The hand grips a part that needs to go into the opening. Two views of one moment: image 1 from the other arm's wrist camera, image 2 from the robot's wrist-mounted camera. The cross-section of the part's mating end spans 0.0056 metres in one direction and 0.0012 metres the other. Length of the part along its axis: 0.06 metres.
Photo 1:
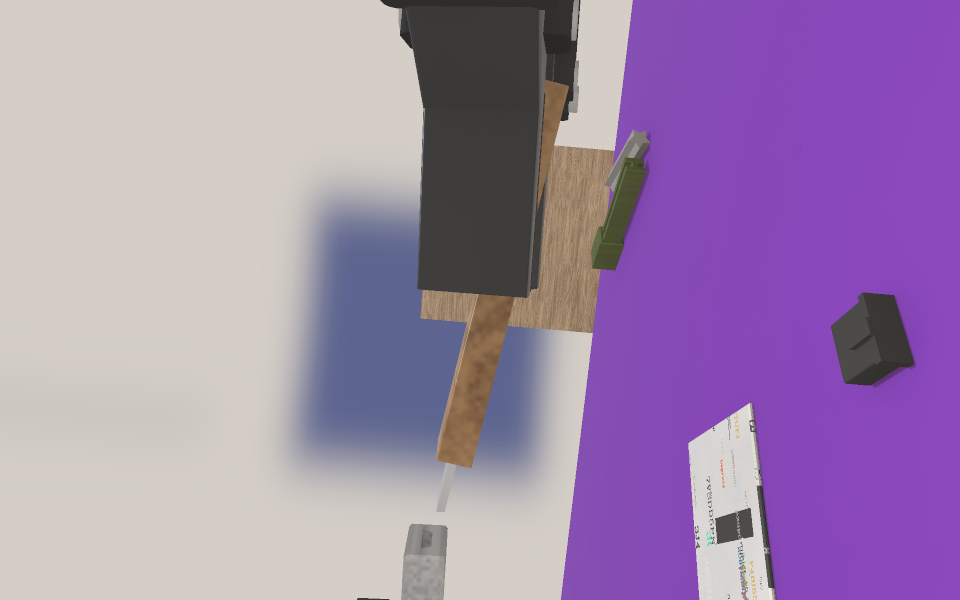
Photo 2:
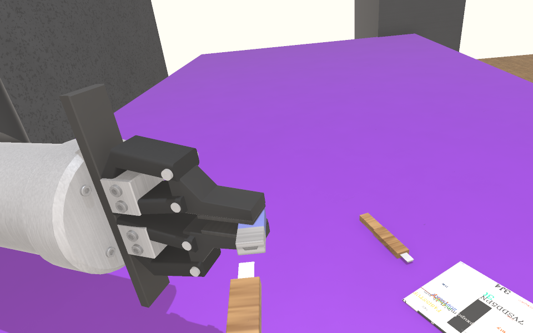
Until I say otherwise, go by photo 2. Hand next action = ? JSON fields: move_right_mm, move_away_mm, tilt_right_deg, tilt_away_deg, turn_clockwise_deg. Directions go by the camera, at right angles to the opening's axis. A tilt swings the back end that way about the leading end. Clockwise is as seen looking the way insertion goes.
{"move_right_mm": 0.9, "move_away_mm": -2.0, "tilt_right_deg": -2, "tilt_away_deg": -10, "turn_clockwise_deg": 0}
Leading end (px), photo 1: (441, 504)
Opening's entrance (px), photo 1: (426, 539)
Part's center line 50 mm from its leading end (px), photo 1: (526, 163)
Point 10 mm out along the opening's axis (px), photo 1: (431, 473)
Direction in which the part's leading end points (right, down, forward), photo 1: [-0.24, 0.97, 0.08]
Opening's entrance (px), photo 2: (250, 248)
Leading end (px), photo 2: (246, 263)
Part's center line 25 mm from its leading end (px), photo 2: (244, 331)
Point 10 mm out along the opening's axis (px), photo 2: (249, 267)
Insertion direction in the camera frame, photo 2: [0.01, -0.43, 0.90]
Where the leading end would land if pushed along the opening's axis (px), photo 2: (247, 252)
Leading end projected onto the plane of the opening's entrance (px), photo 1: (438, 543)
